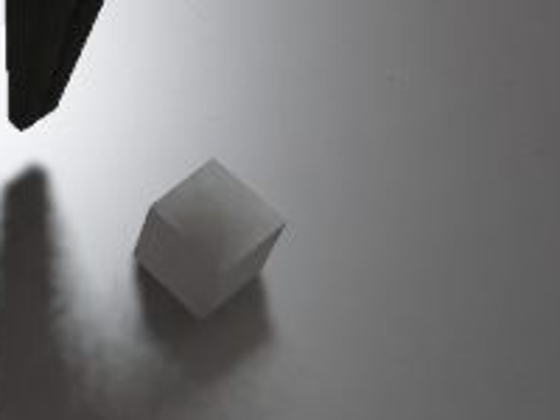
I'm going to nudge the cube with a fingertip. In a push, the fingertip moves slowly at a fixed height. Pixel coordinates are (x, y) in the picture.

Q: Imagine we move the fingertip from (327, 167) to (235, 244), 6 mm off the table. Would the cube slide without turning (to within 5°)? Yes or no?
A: No
